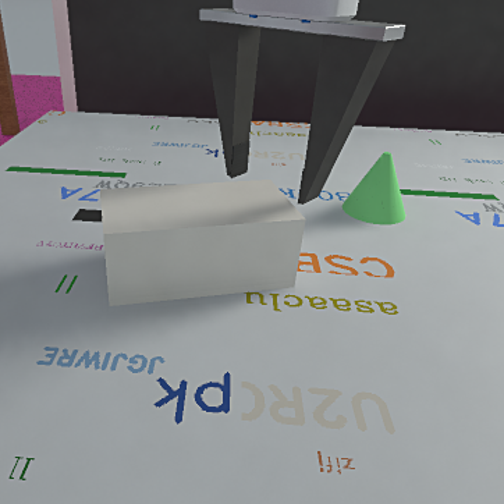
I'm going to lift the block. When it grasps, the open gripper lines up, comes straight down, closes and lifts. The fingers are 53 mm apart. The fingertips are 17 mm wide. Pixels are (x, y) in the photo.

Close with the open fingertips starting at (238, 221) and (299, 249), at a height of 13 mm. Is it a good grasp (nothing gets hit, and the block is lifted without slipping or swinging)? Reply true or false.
false
